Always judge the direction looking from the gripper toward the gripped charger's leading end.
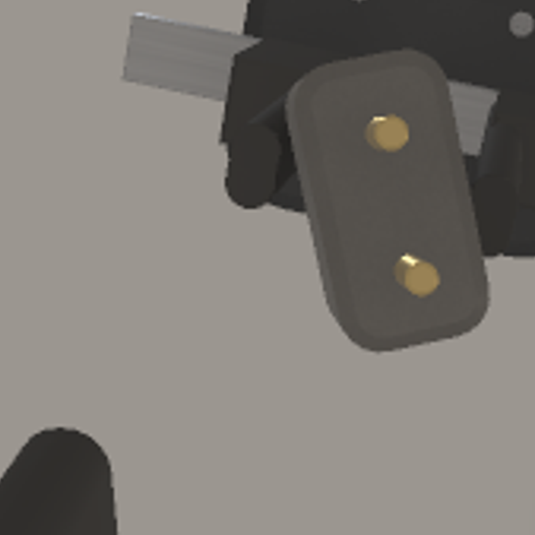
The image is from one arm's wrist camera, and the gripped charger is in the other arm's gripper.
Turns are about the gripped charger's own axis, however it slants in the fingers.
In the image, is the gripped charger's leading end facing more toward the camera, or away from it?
toward

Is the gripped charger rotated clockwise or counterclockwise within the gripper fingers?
clockwise
